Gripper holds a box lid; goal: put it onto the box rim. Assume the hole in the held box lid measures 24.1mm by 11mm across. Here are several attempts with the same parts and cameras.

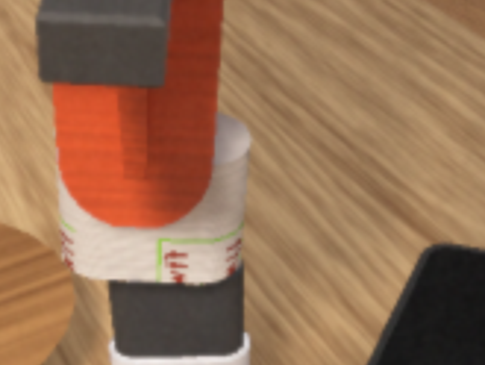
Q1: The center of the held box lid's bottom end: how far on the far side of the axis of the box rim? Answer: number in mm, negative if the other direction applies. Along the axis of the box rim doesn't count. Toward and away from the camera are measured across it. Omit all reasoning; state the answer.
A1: -4.8

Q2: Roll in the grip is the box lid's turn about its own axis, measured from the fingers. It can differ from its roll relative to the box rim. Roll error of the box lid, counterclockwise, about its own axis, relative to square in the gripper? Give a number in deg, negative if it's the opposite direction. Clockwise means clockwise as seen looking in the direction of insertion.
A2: 0

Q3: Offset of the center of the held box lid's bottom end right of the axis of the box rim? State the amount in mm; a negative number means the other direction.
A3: -3.5

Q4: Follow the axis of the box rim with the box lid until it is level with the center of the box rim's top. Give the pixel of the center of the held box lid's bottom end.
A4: x=154, y=285

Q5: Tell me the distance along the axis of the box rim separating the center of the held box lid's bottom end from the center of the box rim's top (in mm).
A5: 5.9

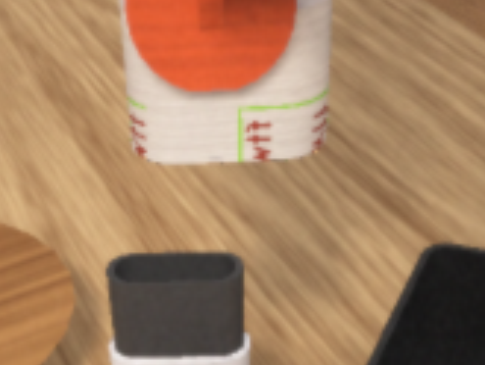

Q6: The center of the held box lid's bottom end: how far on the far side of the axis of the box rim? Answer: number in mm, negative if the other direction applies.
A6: -6.0

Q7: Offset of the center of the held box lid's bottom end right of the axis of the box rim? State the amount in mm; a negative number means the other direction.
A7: 9.1

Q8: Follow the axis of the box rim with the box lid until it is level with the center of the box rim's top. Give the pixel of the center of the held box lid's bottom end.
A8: x=231, y=285

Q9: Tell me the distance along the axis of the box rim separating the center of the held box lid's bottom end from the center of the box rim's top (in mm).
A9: 25.0
